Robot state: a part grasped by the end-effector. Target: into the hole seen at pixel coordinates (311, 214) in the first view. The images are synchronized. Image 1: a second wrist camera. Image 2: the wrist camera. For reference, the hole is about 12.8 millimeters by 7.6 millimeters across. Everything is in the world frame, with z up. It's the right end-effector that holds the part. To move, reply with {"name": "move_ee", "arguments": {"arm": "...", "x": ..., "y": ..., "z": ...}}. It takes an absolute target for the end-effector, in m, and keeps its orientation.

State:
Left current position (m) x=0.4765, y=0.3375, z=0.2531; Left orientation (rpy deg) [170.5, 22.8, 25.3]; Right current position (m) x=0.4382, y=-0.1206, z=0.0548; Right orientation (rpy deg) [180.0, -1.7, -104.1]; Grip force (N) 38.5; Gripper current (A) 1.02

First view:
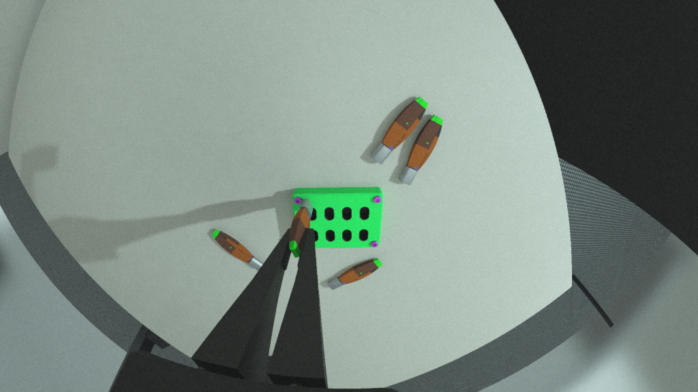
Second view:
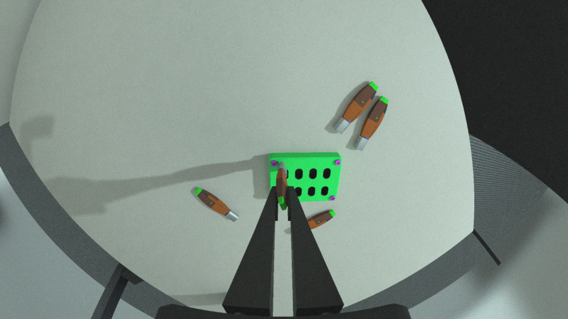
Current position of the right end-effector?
x=0.4382, y=-0.1206, z=0.0548
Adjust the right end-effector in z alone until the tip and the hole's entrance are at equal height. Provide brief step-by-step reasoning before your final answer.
Now at x=0.4382, y=-0.1206, z=0.0548
Move by x=0.0000, y=0.0000, z=-0.0037
x: 0.4382 + 0.0000 = 0.4382
y: -0.1206 + 0.0000 = -0.1206
z: 0.0548 - 0.0037 = 0.0511
Answer: {"name": "move_ee", "arguments": {"arm": "right", "x": 0.4382, "y": -0.1206, "z": 0.0511}}
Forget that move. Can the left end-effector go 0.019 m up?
{"name": "move_ee", "arguments": {"arm": "left", "x": 0.4765, "y": 0.3375, "z": 0.2721}}
